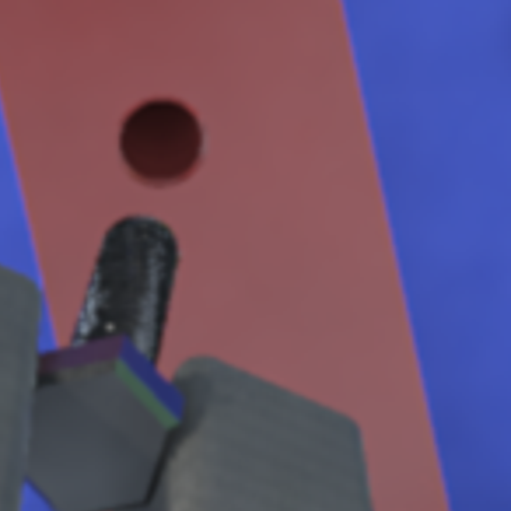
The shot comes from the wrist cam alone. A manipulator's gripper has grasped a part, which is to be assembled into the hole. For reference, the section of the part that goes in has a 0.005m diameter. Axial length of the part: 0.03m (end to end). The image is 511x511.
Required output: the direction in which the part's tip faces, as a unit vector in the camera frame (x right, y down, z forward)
[-0.02, -0.11, 0.99]
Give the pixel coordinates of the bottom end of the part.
(140, 252)
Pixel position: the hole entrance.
(161, 142)
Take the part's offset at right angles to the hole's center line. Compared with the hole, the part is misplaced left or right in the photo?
Left
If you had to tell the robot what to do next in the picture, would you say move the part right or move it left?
I'd say move it right.
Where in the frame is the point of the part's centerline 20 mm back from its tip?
(109, 371)
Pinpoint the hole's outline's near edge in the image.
(157, 101)
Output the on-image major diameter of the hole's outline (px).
85
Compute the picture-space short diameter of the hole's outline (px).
80
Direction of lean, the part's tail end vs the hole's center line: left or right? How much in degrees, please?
6.0 deg left
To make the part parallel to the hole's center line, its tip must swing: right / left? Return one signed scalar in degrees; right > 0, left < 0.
-6.0
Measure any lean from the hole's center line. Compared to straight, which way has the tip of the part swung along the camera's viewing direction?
Away from the camera
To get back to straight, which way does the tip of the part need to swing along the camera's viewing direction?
Toward the camera
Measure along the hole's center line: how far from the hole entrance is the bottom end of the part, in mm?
21.9 mm
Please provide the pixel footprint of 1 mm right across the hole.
14.7
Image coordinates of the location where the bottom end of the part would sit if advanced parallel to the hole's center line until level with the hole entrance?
(132, 145)
